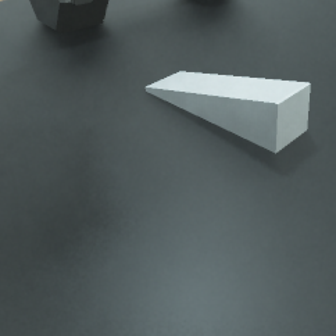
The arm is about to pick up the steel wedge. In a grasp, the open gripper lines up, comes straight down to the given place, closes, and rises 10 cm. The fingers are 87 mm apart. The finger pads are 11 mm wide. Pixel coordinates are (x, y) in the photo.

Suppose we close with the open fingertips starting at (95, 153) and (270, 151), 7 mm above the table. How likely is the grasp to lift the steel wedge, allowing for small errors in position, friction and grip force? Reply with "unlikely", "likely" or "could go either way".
unlikely
